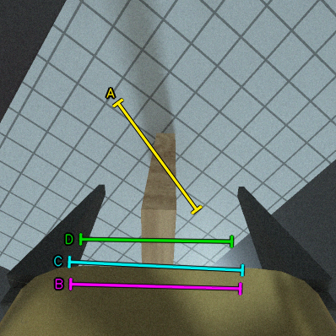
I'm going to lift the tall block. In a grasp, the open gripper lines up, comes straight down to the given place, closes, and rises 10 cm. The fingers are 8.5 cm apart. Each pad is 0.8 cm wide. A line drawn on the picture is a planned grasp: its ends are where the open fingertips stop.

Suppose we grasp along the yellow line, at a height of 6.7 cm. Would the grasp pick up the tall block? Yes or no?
No
